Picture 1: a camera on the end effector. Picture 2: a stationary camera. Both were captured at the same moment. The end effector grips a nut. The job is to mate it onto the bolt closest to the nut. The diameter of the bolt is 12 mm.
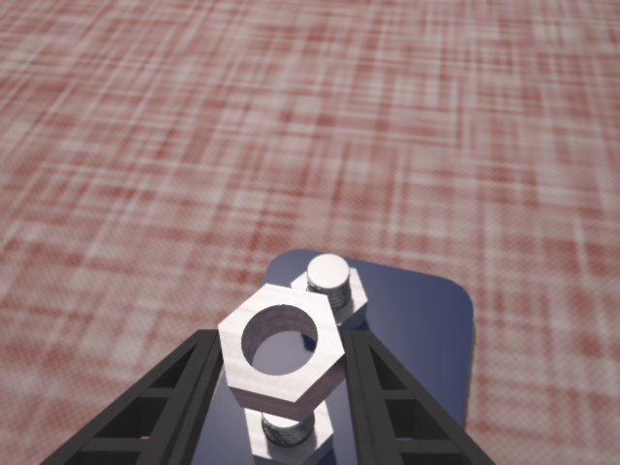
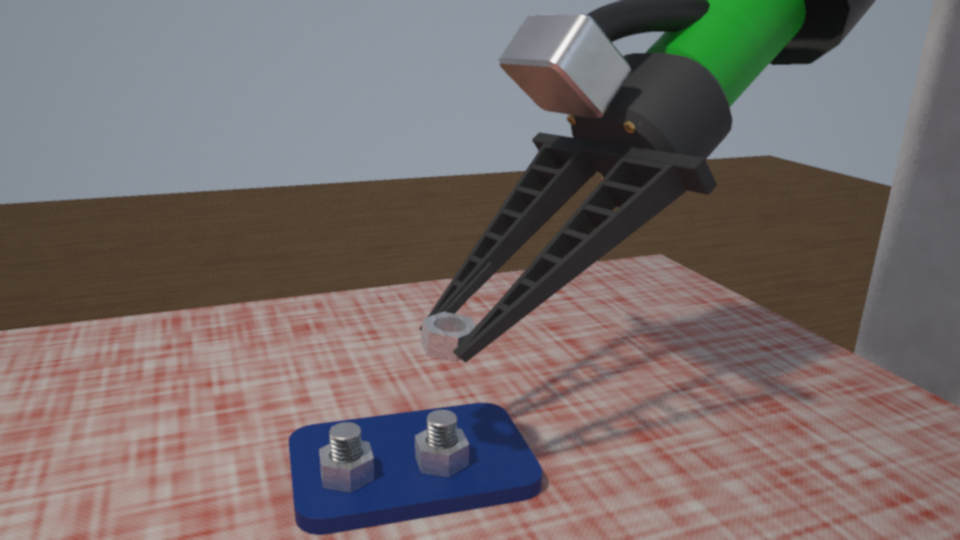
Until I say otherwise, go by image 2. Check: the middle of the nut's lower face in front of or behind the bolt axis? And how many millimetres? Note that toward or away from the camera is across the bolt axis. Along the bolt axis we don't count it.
4.2 mm behind
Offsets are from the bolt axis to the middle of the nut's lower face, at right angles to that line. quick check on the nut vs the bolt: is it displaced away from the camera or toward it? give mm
away from the camera, 4.2 mm
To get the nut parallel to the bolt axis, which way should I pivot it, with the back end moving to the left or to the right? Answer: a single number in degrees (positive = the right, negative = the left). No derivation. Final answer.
-4
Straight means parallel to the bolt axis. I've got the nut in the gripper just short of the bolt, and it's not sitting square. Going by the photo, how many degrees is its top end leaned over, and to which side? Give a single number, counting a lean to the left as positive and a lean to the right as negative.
-4°
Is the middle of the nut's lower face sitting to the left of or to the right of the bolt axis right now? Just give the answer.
Right
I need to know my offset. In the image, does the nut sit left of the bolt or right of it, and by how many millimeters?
Right of it, 2.2 mm
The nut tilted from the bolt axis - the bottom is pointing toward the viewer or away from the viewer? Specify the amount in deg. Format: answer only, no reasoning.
2 degrees away
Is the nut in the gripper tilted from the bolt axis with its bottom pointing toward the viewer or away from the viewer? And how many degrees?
2 degrees away
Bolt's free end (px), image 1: (285, 402)
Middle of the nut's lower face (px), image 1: (287, 363)
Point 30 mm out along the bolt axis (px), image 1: (273, 337)
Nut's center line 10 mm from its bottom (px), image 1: (279, 339)
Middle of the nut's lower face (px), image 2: (448, 348)
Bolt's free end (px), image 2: (442, 417)
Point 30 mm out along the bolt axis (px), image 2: (442, 347)
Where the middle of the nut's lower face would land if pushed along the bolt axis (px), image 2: (447, 411)
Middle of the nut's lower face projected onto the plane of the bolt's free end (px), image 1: (295, 420)
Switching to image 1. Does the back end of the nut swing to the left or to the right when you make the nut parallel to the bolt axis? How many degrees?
4 degrees right
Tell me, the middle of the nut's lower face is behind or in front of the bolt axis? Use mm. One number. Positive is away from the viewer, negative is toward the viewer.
-4.4
